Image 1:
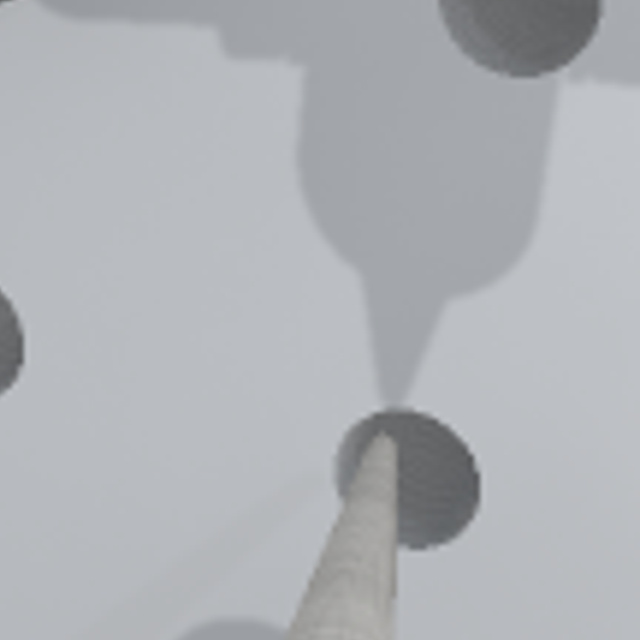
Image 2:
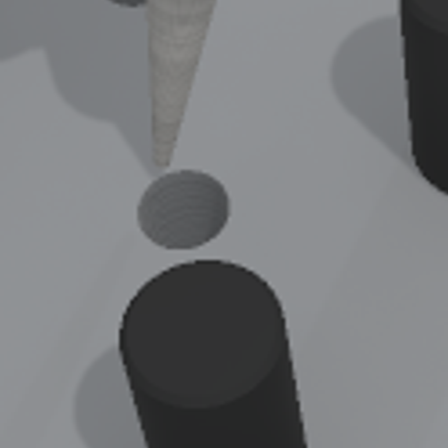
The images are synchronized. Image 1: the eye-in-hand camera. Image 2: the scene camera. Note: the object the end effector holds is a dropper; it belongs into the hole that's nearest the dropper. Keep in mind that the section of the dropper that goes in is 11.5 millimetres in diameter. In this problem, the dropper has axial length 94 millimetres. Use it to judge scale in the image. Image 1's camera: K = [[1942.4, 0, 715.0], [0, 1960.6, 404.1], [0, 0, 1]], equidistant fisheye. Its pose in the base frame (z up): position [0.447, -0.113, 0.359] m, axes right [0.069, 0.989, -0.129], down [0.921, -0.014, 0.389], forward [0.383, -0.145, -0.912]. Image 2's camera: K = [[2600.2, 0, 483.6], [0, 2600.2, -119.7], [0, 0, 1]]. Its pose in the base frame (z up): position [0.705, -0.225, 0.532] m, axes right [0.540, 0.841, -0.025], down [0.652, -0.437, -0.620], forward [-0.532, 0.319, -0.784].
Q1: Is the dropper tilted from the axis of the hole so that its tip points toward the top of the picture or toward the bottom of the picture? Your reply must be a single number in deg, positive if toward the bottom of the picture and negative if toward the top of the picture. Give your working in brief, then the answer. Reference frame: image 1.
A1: Tip at [383, 447]
20 mm back along its center line: [356, 572]
If it were straight, that would be at [308, 558]
The difference has a component of 12.9 px toward the bottom of the picture
At about 12.13 px/mm, that's 12.9 / 12.13 = 1.1 mm
Its back end leans asin(1.1 / 20) = 3° that way, so its tip points toward the top of the picture
Answer: -3
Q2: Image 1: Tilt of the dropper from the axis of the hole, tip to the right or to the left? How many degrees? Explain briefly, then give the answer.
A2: Tip at [383, 447]
20 mm back along its center line: [356, 572]
If it were straight, that would be at [308, 558]
The difference has a component of 45.8 px to the right
At about 12.81 px/mm, that's 45.8 / 12.81 = 3.6 mm
Its back end leans asin(3.6 / 20) = 10° that way, so its tip points to the left
Answer: Left, 10 degrees
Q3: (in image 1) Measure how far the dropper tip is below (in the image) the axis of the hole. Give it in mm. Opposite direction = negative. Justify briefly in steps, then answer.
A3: Tip at [383, 447], hole at [406, 480]
Gap along the axis ≈ 5.3 mm
Pushed straight in, it lands at [400, 421]
Its miss has a component of 59.1 px toward the top of the picture
Scale that way ≈ 10.72 px/mm
Offset = 59.1 / 10.72 = 5.5 mm
Answer: -5.5
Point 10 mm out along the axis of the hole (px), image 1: [374, 532]
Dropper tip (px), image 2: [162, 161]
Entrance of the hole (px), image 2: [183, 209]
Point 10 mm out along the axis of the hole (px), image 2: [175, 172]
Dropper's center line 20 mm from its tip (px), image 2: [171, 79]
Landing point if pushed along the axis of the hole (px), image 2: [166, 181]
